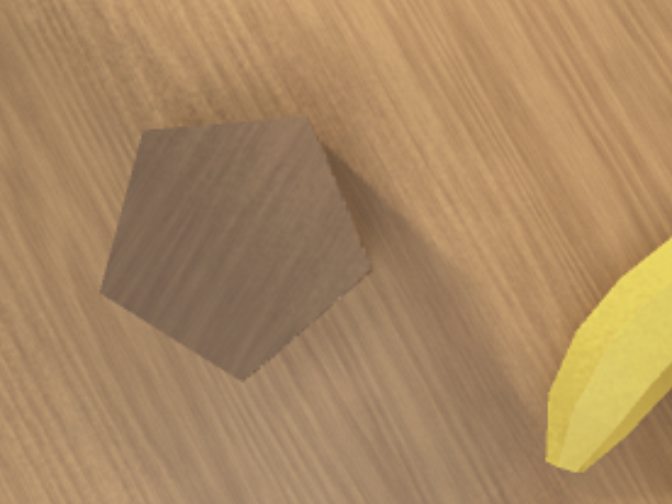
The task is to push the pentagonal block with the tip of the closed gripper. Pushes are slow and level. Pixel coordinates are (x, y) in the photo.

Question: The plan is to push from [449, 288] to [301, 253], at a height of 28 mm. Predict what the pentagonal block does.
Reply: It slides along with almost no turn.
